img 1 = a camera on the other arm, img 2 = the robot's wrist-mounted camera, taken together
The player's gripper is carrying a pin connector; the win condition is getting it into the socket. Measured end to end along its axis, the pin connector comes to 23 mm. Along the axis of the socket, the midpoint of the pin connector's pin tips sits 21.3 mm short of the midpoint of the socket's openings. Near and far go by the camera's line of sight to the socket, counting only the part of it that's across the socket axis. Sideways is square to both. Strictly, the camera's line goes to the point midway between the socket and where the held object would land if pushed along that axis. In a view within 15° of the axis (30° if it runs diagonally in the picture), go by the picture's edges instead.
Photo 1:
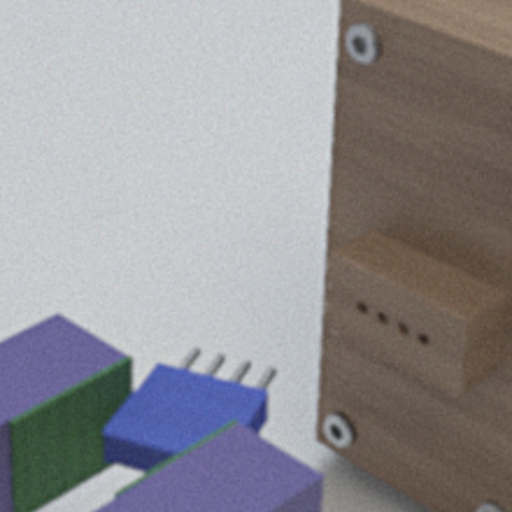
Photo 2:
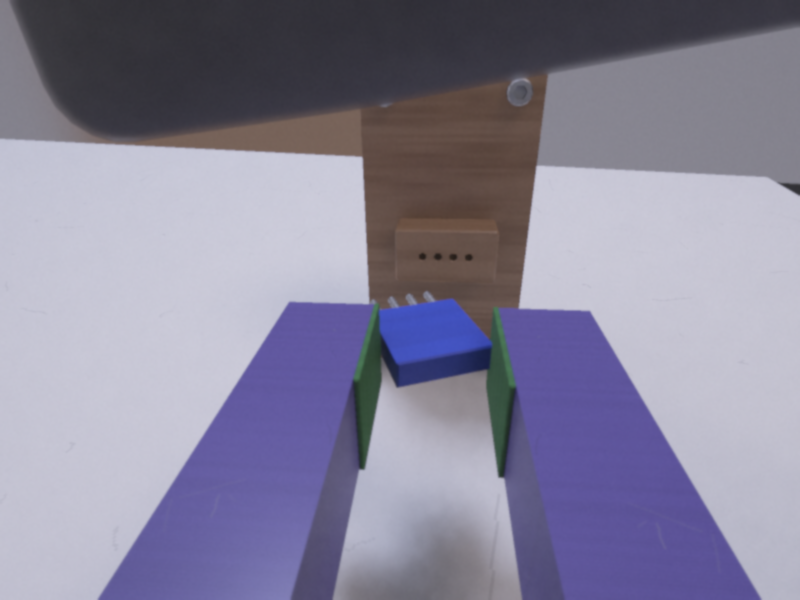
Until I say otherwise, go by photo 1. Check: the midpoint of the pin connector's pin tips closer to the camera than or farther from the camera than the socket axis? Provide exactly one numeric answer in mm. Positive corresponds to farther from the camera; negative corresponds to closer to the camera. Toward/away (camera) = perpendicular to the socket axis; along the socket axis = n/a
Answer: 6
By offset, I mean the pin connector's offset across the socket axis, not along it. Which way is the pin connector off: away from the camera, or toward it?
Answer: away
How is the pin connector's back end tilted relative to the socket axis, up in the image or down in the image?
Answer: down
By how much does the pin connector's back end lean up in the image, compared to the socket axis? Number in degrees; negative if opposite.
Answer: -16
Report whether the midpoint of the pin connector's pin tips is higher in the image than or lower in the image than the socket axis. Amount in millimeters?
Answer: 6 mm higher
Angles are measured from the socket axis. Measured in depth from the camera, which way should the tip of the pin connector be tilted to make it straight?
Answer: Toward the camera
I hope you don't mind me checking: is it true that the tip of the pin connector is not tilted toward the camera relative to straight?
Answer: Yes
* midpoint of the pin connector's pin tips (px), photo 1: (234, 360)
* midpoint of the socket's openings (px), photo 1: (391, 324)
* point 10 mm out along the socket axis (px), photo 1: (342, 354)
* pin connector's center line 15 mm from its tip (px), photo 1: (186, 427)
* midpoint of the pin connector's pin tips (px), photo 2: (400, 298)
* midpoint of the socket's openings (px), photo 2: (445, 257)
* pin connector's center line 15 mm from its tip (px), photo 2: (428, 340)
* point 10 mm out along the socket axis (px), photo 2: (446, 275)
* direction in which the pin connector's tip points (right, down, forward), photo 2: [-0.29, -0.44, 0.85]
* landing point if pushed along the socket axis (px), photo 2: (408, 256)
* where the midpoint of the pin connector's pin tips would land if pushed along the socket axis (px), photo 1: (342, 298)
